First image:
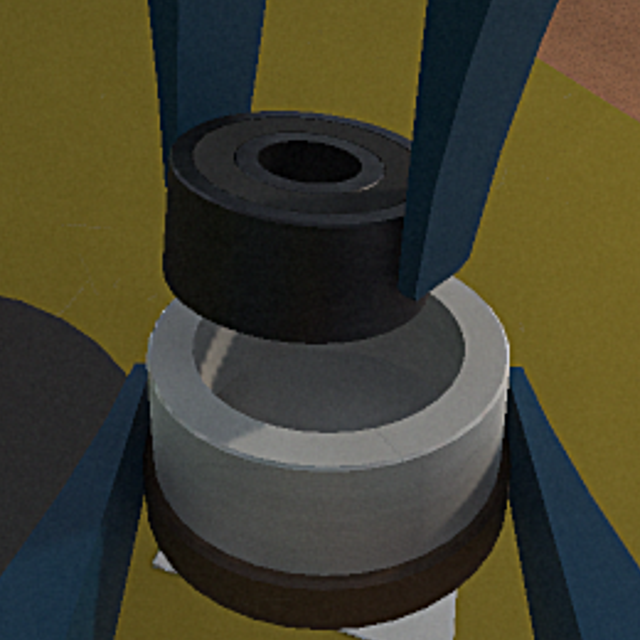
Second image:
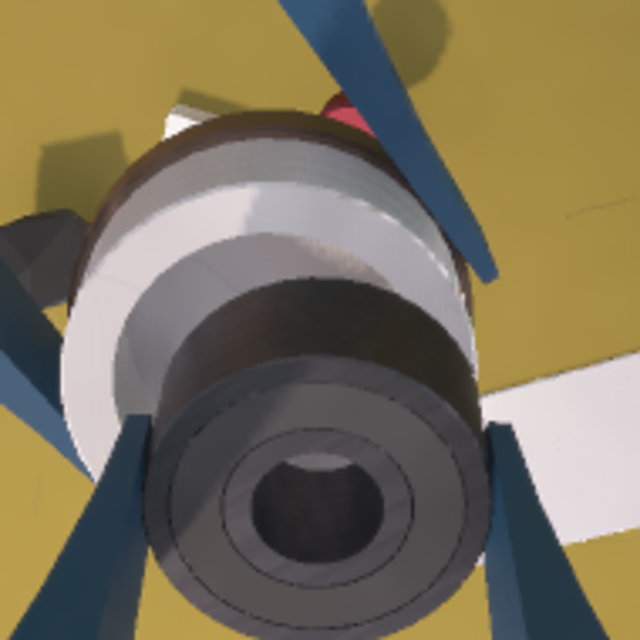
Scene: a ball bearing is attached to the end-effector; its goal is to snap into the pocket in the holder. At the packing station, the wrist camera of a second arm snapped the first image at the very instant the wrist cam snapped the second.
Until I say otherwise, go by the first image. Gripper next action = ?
Tilt the ball bearing's back end 6° left and 4° towards the camera, pivoting on its leading end. Shift the ball bearing 4.1 mm right and 3.4 mm towards the camera. Then push it straight in.
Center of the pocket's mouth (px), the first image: x=329, y=339
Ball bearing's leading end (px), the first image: x=297, y=269
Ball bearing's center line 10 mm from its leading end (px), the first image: x=305, y=198
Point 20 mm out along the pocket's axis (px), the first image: x=331, y=203
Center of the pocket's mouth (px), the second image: x=270, y=380
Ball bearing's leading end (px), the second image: x=320, y=419
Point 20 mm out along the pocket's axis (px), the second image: x=267, y=471
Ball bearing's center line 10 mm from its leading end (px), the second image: x=318, y=477
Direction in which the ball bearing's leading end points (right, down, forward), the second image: [-0.01, -0.36, 0.93]
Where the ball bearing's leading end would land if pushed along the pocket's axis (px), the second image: x=318, y=384
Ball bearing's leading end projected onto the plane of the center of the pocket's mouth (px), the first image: x=297, y=323

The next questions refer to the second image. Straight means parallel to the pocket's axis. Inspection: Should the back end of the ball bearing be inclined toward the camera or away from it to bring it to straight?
The back end should be inclined 7° toward the camera.

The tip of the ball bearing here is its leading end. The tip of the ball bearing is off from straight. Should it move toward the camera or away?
away
